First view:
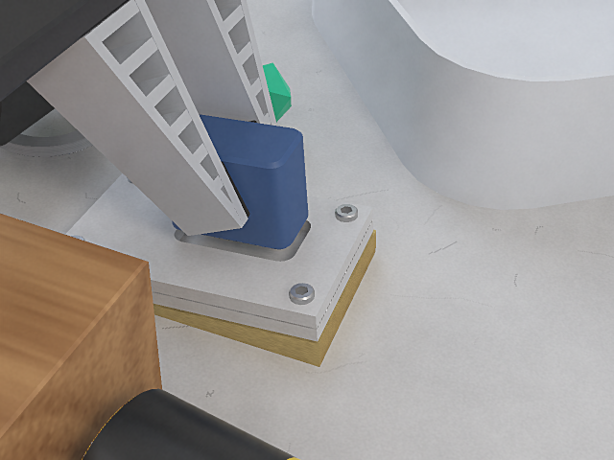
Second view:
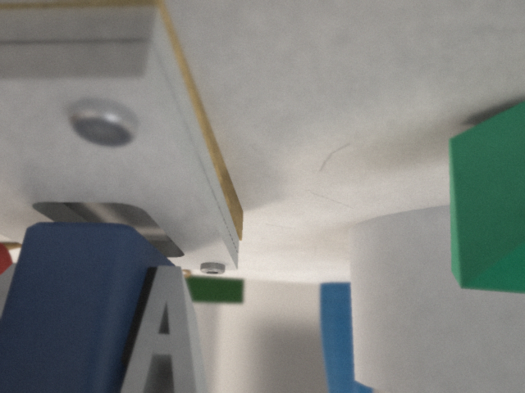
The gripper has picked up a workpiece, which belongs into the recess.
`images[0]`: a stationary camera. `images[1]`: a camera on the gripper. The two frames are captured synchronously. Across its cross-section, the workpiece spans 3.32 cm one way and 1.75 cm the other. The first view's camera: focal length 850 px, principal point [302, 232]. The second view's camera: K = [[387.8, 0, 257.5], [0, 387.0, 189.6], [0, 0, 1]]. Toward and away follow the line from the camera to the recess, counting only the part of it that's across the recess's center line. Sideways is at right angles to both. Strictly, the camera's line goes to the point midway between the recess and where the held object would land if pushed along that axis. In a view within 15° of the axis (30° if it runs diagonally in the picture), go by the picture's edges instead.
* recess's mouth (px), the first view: [242, 230]
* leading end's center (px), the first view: [240, 221]
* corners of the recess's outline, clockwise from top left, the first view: [200, 199], [315, 220], [289, 263], [169, 239]
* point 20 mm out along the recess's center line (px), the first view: [234, 166]
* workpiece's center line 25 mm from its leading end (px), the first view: [229, 139]
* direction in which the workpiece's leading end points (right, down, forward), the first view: [0.06, 0.78, 0.62]
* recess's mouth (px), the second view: [121, 235]
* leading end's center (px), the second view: [118, 249]
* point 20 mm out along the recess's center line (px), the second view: [100, 348]
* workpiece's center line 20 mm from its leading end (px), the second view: [96, 366]
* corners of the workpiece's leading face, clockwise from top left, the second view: [28, 221], [128, 223], [179, 268], [111, 267]
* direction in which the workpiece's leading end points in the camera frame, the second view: [0.03, -0.91, 0.40]
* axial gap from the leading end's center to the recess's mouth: 2.8 mm
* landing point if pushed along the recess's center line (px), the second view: [120, 235]
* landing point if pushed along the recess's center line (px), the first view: [241, 230]

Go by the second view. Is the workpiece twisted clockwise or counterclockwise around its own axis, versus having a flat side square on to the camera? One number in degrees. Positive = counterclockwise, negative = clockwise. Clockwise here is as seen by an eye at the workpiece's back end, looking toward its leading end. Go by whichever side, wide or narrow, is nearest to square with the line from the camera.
24

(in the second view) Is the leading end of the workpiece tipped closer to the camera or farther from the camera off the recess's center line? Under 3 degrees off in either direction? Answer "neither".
neither

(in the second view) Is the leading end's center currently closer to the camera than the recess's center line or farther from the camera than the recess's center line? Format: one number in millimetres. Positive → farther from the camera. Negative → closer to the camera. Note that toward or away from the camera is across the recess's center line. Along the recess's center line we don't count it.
-0.1

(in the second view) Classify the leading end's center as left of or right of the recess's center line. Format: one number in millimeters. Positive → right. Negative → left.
-0.2

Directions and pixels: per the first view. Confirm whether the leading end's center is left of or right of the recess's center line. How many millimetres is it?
left, 0.2 mm
